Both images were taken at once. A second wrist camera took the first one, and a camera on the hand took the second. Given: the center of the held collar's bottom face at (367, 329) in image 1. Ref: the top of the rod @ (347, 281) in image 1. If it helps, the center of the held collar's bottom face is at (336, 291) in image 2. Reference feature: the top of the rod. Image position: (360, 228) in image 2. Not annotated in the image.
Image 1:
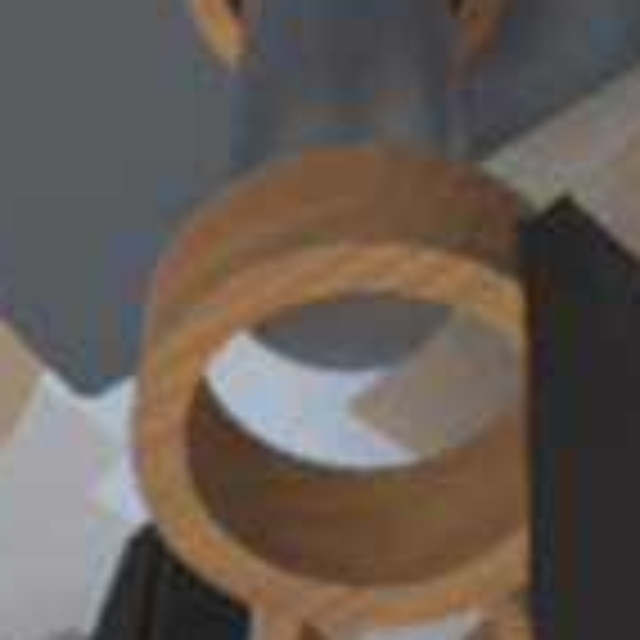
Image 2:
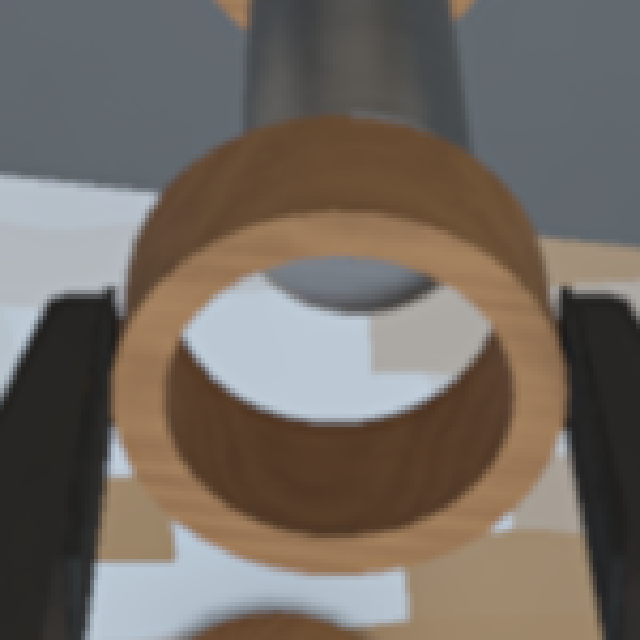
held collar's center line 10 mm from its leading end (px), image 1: (369, 432)
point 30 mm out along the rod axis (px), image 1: (349, 609)
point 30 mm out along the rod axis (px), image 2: (375, 541)
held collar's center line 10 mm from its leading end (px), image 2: (338, 390)
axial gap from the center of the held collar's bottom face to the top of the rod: 7.1 mm
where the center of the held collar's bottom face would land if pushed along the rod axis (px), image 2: (334, 229)
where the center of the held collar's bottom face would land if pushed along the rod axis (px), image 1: (366, 265)
